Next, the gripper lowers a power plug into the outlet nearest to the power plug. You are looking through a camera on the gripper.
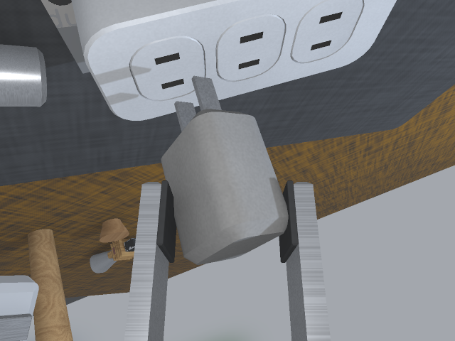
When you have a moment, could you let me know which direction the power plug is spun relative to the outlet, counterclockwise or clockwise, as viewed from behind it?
Clockwise
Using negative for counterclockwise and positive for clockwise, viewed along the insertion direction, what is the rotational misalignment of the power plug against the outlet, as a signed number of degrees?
+31.8°
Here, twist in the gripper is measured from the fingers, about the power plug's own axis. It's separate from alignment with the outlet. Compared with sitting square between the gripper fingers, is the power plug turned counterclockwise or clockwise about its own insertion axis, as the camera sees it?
Clockwise
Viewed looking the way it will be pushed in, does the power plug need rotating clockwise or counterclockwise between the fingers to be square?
counterclockwise
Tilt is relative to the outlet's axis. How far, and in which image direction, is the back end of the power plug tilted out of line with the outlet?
2.2° to the left
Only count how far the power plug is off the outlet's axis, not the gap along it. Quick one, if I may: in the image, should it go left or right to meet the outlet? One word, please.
left
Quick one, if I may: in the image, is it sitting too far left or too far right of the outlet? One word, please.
right
